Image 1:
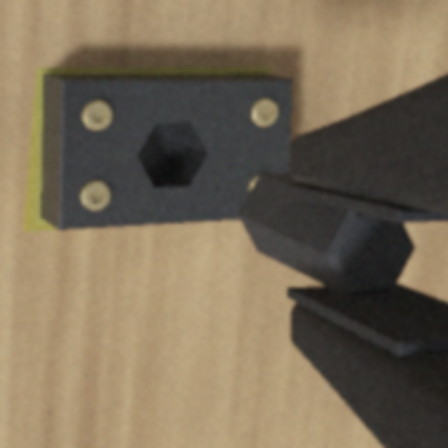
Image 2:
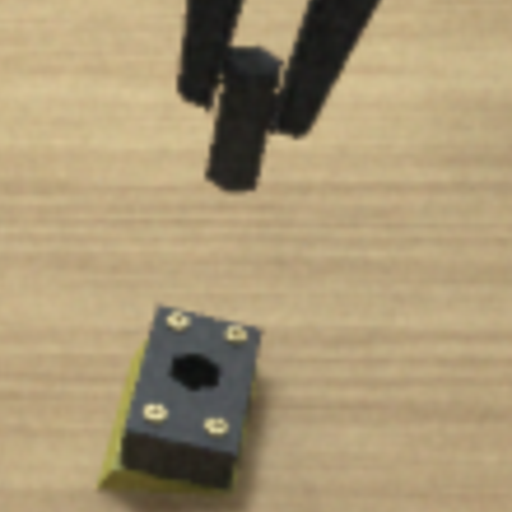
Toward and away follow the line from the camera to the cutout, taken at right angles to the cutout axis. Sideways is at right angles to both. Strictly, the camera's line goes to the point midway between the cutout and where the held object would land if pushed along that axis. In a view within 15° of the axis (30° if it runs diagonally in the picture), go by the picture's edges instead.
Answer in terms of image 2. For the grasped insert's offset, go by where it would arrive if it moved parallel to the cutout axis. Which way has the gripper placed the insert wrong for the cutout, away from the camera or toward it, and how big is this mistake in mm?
Away from the camera, 4 mm.
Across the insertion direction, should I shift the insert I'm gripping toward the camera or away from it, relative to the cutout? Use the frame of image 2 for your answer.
I should shift it toward the camera.
